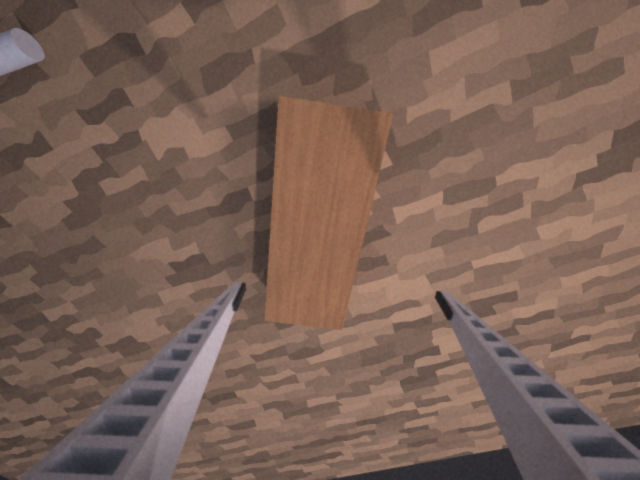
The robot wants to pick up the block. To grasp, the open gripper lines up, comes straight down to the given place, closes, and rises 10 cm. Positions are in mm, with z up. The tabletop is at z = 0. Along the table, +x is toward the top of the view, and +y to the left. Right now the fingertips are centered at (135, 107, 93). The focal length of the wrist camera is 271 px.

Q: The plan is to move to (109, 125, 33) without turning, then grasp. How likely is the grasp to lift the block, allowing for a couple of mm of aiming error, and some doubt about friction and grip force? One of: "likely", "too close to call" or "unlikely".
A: too close to call

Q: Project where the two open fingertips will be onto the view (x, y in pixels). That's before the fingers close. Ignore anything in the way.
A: (247, 265) and (371, 270)

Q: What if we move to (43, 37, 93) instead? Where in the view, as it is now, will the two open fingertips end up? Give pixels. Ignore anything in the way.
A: (376, 410) and (521, 416)

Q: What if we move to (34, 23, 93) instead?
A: (398, 419) and (540, 425)

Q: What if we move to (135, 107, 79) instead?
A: (253, 269) and (425, 277)

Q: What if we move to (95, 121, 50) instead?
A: (249, 295) and (379, 301)
